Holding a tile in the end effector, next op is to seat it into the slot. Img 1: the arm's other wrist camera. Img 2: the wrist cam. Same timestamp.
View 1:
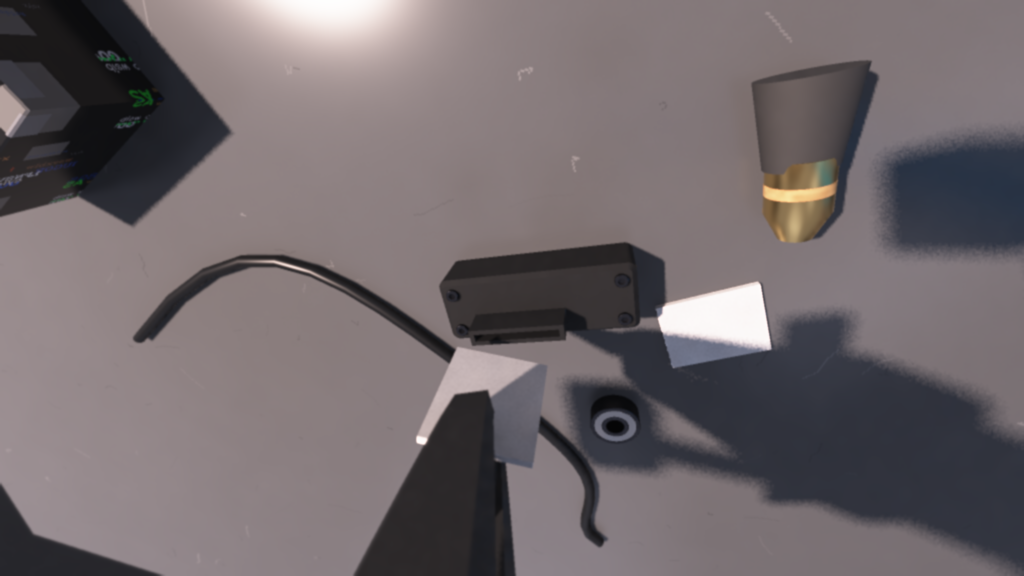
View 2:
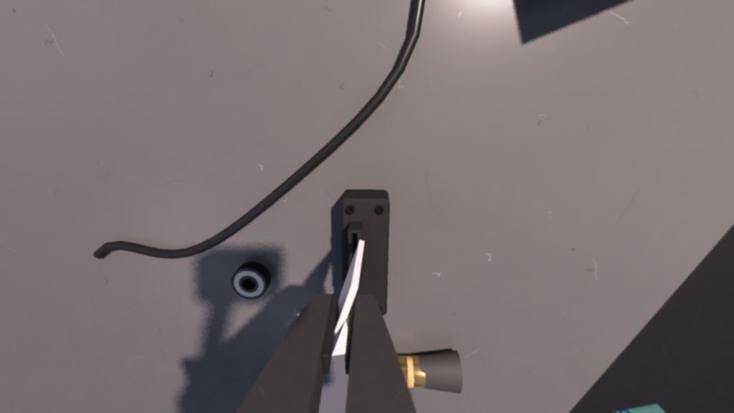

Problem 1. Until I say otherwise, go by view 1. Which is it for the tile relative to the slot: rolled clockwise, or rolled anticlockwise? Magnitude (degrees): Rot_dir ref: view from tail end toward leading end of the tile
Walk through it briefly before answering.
Across its leading end, its midline runs from (457, 349) to (547, 367)
Matched to the slot, that would run from (458, 360) to (547, 356)
So it's rolled about 18° clockwise
Answer: clockwise, 18 degrees
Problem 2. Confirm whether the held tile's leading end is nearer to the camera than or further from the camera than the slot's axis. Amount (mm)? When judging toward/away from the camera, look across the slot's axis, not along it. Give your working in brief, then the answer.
View 1: leading end at (501, 358), slot at (515, 335)
View 2: leading end at (352, 268), slot at (354, 261)
Let g be the gap along the axis, d the offset away from view 1's camera, and s the offset to the right in view 1
s ≈ -2.4 mm
In view 1 it looks 8.5 mm out along the axis: 0.58 g + 0.81 d + 0.01 s = 8.5
In view 2 it looks -0.9 mm across the axis (right is positive): -0.95 d - 0.3 s = -0.9
Solving: g = 12.3 mm, d = 1.7 mm
Answer: further, 1.7 mm
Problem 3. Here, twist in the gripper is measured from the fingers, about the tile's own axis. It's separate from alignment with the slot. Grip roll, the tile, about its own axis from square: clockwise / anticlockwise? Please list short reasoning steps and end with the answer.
Across its leading end, its midline runs from (457, 349) to (547, 367)
Square in the fingers, that would run from (458, 360) to (547, 356)
So it's rolled about 18° clockwise
Answer: clockwise
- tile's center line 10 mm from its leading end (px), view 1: (496, 378)
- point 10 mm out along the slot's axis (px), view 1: (511, 352)
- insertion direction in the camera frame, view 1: [0.17, -0.47, 0.87]
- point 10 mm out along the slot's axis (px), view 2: (353, 271)
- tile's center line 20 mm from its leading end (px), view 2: (347, 292)
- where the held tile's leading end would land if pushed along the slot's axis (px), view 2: (353, 256)
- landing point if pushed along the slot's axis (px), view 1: (508, 337)
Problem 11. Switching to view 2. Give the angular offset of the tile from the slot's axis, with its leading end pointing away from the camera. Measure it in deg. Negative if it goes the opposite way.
0
